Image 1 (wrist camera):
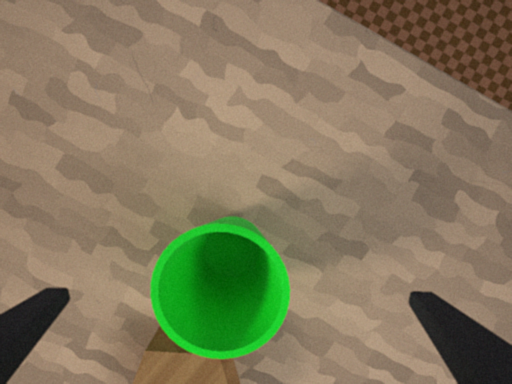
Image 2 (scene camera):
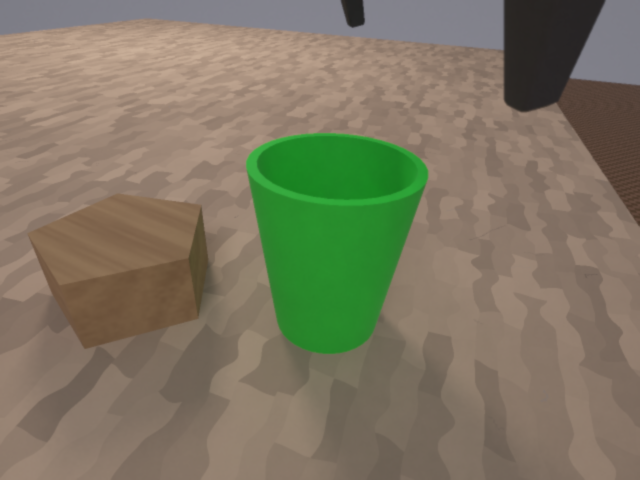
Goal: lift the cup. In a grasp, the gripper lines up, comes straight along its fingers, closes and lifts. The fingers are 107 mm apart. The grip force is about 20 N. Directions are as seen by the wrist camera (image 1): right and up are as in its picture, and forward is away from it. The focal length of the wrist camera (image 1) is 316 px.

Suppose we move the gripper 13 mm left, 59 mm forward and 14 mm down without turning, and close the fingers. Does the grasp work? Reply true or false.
true

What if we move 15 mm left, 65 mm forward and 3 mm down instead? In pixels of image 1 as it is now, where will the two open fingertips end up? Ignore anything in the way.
[114, 259] and [319, 261]
